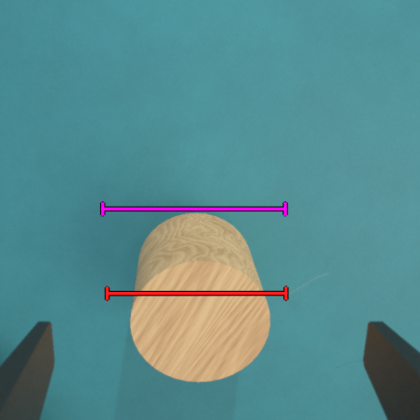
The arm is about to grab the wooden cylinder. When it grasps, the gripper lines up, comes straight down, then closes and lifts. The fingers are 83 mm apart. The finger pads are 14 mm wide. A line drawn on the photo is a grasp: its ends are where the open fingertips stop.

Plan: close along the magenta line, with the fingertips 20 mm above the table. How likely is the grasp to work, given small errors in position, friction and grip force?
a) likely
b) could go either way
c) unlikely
c
